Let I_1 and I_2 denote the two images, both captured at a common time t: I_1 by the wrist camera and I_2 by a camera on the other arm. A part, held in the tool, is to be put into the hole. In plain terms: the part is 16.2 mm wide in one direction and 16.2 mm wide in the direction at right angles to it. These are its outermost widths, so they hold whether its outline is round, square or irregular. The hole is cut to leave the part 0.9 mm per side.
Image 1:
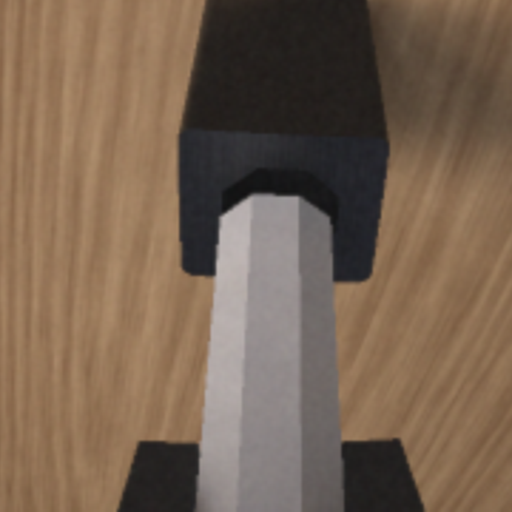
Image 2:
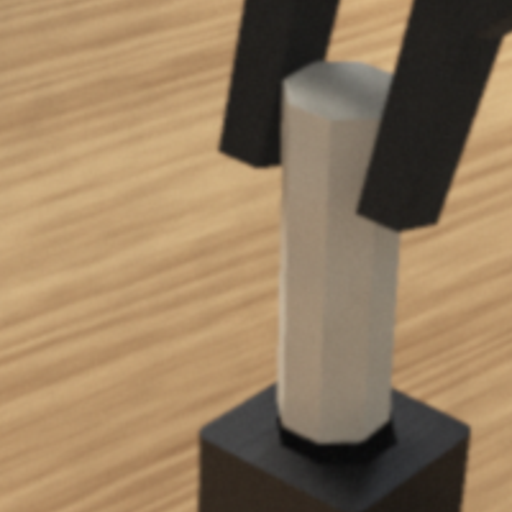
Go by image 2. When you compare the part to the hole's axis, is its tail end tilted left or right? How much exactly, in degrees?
left, 1 deg
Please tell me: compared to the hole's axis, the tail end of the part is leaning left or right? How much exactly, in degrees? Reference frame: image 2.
left, 1 deg
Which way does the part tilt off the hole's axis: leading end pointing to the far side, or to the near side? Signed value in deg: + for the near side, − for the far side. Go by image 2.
-3
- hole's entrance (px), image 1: (279, 213)
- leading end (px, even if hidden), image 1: (275, 230)
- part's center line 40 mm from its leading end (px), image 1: (271, 457)
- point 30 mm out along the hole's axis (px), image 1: (276, 363)
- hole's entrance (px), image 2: (337, 430)
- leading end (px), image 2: (333, 412)
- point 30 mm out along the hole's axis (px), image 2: (349, 260)
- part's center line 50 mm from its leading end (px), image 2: (344, 119)
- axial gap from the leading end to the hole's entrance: 3.4 mm
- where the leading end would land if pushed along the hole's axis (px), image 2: (331, 430)
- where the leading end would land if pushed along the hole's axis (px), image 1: (276, 215)
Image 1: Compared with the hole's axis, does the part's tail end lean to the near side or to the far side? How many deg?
far side, 3 deg
